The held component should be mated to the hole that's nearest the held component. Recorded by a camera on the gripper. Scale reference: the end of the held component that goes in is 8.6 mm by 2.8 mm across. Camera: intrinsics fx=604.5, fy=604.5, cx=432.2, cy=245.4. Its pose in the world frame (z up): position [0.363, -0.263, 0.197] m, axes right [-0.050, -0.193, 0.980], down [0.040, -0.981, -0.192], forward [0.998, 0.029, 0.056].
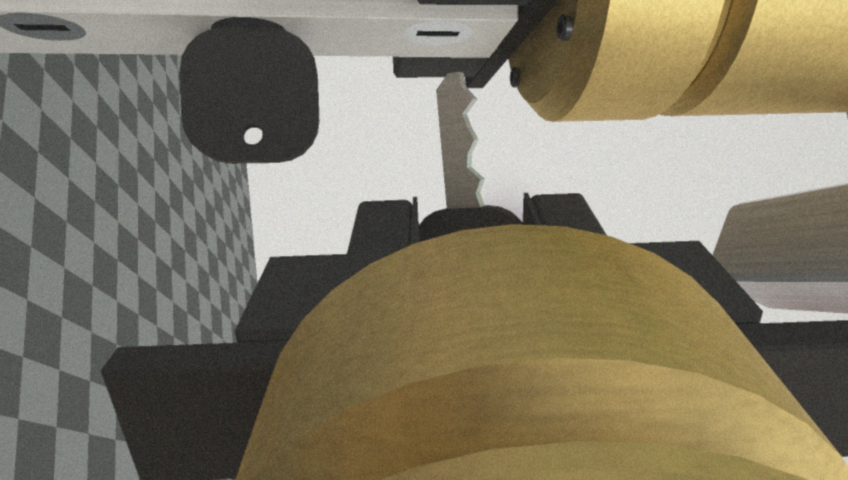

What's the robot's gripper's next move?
Tilt the held component's rear end 2.8° left and 9.1° closer to the camera, pivoting on its tip. Turn it 34.1° clockwise, as seen from its rear end. Move the held component 3.4 mm left and 2.1 mm closer to the camera. Then slide it straight in.
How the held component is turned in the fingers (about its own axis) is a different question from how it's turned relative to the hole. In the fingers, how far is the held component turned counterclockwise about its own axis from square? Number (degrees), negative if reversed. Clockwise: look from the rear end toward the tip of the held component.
25.1
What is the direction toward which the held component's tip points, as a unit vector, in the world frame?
[-0.19, 0.98, 0.09]
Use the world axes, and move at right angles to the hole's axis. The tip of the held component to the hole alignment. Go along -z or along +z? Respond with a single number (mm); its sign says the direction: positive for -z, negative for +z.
3.6
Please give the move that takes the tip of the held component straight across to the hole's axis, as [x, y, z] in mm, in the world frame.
[-1.8, 0.5, -3.6]
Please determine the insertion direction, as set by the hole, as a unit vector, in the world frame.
[-0.03, 0.99, 0.15]
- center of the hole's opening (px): (437, 33)
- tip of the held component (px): (455, 73)
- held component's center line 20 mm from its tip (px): (463, 167)
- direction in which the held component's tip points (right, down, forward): [-0.09, -0.98, -0.15]
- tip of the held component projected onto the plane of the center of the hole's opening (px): (454, 36)
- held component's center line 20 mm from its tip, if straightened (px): (459, 166)
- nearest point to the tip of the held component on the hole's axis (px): (439, 71)
